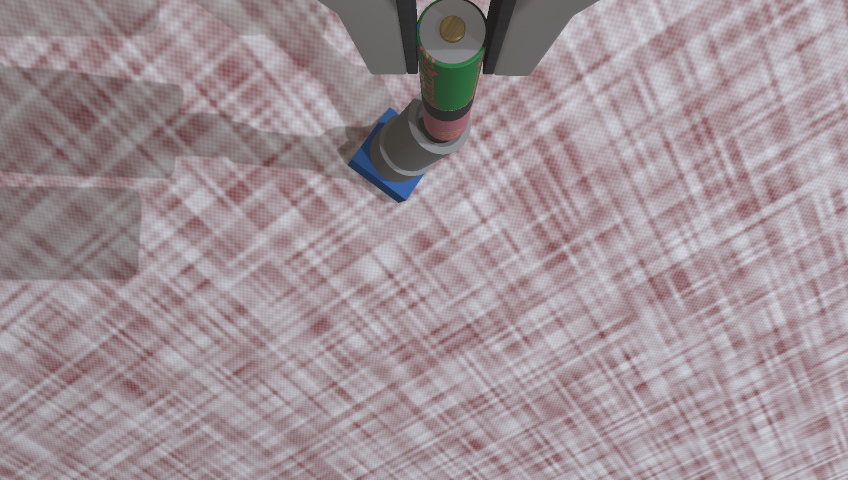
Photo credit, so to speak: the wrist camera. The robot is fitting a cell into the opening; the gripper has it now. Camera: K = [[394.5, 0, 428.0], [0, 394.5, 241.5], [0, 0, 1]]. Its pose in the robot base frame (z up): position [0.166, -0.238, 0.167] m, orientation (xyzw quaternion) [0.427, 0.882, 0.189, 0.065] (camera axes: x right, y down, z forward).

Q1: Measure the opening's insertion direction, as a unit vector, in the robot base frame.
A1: [0.47, 0.00, -0.88]
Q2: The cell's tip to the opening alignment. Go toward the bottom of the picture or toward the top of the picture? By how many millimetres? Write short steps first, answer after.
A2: Tip at [445, 119], opening at [440, 120]
Gap along the axis ≈ 6.8 mm
Pushed straight in, it lands at [438, 124]
Its miss has a component of 4.4 px toward the bottom of the picture
Scale that way ≈ 2.96 px/mm
Offset = 4.4 / 2.96 = 1.5 mm
Final answer: Up, 1.5 mm
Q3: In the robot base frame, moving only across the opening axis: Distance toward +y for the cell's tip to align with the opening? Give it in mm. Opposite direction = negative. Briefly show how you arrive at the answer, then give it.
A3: Move to the right ≈ 0.8 mm, along [-0.50, 0.83, -0.26]
Move toward the bottom of the picture ≈ -1.5 mm, along [0.73, 0.56, 0.39]
y: 0.8 × 0.83 + -1.5 × 0.56 = -0.2 mm
Final answer: -0.2
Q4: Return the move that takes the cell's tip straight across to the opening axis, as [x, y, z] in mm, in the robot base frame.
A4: [-1.5, -0.2, -0.8]
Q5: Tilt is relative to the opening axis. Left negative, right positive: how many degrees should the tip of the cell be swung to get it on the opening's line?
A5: -21°
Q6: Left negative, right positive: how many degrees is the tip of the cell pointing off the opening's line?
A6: 21°
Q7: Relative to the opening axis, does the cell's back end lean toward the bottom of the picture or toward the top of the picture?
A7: Up
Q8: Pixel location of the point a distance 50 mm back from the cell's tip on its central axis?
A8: [452, 31]
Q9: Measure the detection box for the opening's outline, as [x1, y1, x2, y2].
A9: [419, 98, 460, 142]
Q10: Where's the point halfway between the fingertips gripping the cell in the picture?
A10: [450, 54]
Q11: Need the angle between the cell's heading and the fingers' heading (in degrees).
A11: 0°
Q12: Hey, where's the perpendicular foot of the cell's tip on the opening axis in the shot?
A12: [448, 114]
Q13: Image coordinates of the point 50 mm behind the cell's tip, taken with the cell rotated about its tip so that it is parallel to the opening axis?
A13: [539, 47]
